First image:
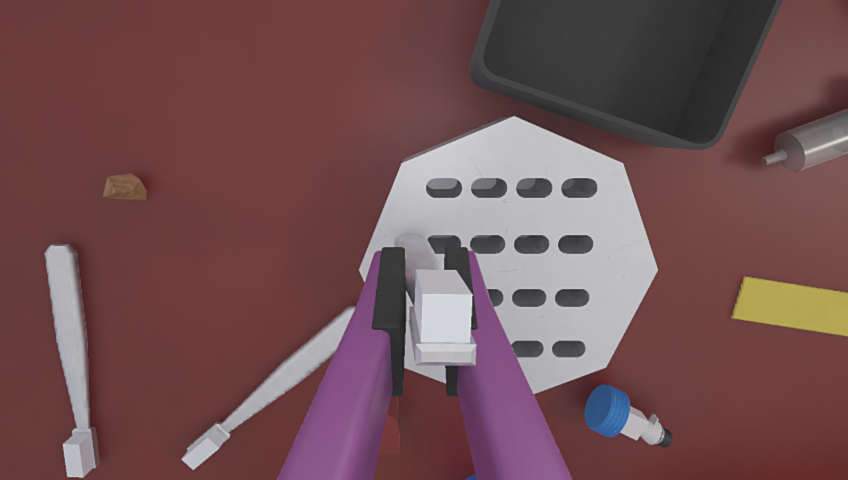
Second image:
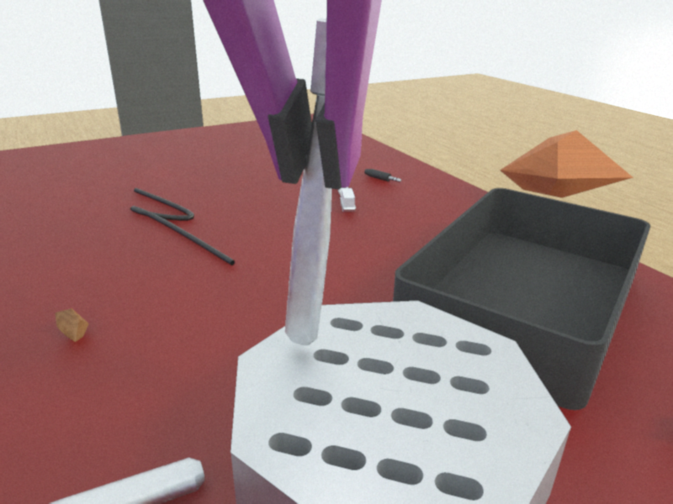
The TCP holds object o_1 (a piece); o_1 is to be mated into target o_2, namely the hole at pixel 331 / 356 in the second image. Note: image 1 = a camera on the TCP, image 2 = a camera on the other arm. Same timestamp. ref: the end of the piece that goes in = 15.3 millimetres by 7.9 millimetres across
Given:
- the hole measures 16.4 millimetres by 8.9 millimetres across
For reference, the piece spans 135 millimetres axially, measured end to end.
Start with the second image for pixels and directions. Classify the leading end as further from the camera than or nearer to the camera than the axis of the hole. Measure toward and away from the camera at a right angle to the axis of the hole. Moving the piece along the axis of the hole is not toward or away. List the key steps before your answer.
The second image: leading end at [300, 341], hole at [331, 356]
The first image: leading end at [410, 242], hole at [443, 244]
Let g be the gap along the axis, d the offset away from the second image's camera, and s the offset to the right in the second image
s ≈ -13.7 mm
In the second image it looks 6.7 mm out along the axis: 0.77 g + 0.63 d + 0.02 s = 6.7
In the first image it looks -3.4 mm out along the axis: 0.23 g - 0.96 d - 0.15 s = -3.4
Solving: g = 3.7 mm, d = 6.6 mm
=> Further

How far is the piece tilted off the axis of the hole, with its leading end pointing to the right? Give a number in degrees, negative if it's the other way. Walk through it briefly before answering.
Leading end at [300, 341]
50 mm back along its center line: [310, 241]
If it were straight, that would be at [299, 243]
The difference has a component of 11.6 px to the right
At about 2.44 px/mm, that's 11.6 / 2.44 = 4.8 mm
Its rear end leans asin(4.8 / 50) = 6° that way, so its leading end points to the left
=> -6

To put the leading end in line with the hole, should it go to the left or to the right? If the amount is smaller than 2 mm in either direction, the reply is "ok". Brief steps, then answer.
Leading end at [300, 341], hole at [331, 356]
Gap along the axis ≈ 3.7 mm
Pushed straight in, it lands at [300, 347]
Its miss has a component of 30.5 px to the left
Scale that way ≈ 2.22 px/mm
Offset = 30.5 / 2.22 = 13.7 mm
=> Right

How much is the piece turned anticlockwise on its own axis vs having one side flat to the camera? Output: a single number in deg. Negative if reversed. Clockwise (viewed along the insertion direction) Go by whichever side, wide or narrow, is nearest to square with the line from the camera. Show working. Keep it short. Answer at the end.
Across its leading end, its midline runs from [291, 338] to [310, 344]
Square to the camera, that would run from [290, 340] to [310, 342]
So it's rolled about 18° clockwise
=> -18

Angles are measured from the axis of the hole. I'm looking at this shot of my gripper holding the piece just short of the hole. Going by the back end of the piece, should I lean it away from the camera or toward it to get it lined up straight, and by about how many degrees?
Toward the camera, 3°
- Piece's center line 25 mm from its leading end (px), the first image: [413, 251]
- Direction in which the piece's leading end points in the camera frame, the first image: [-0.08, -0.14, 0.99]
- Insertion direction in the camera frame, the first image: [0.00, -0.21, 0.98]
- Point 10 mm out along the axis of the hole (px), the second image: [331, 338]
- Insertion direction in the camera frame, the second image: [-0.02, 0.88, 0.47]
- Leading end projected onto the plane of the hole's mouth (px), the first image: [410, 240]
